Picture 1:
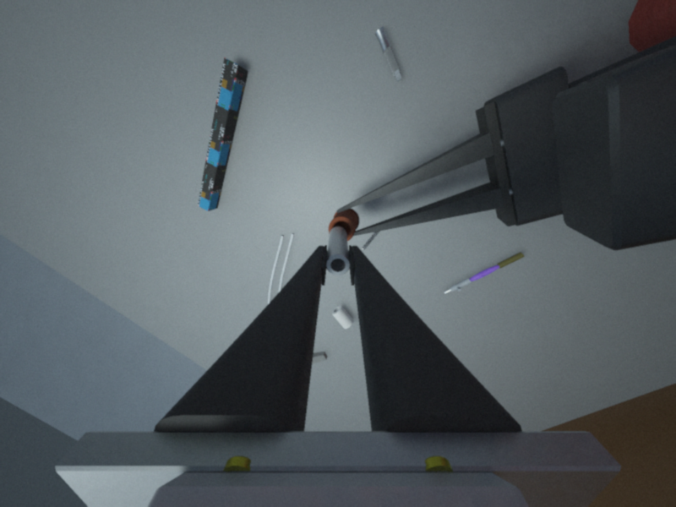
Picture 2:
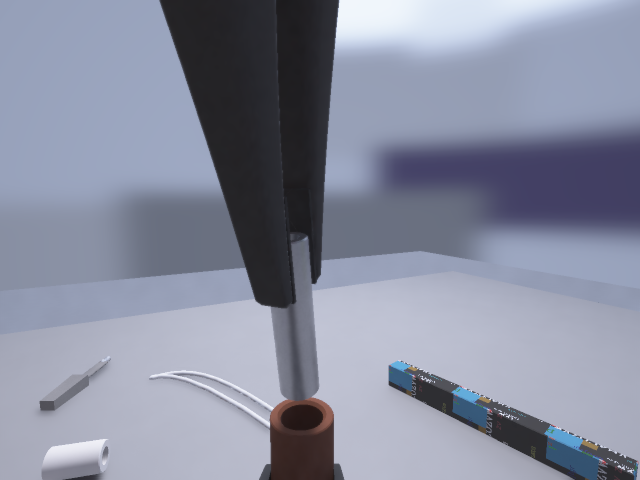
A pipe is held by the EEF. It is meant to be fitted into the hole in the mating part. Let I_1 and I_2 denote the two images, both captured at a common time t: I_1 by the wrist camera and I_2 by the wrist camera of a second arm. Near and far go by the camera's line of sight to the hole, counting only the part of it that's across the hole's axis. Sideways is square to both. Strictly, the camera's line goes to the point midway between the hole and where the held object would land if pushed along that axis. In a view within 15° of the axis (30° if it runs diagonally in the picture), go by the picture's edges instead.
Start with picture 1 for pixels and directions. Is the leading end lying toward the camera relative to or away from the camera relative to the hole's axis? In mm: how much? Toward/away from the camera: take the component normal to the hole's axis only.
1.9 mm away
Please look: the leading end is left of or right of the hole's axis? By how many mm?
0.5 mm left
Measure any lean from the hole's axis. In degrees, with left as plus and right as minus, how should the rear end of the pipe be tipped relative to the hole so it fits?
+9°
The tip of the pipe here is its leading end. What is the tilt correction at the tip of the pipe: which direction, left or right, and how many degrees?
Right, 9°
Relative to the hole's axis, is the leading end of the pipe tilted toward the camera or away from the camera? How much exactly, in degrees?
5° away
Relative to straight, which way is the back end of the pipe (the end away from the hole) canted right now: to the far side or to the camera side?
Camera side
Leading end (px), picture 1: [338, 235]
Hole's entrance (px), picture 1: [341, 229]
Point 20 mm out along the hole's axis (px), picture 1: [337, 237]
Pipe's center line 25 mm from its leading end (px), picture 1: [338, 245]
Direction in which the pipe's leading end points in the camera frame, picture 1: [0.00, -0.39, 0.92]
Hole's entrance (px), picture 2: [301, 414]
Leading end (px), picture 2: [299, 386]
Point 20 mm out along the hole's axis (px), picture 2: [301, 362]
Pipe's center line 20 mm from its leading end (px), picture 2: [295, 338]
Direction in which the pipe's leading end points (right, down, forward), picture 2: [0.06, 0.96, 0.28]
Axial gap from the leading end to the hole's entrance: 9.8 mm
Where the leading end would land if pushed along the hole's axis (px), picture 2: [300, 411]
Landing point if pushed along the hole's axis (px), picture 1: [339, 231]
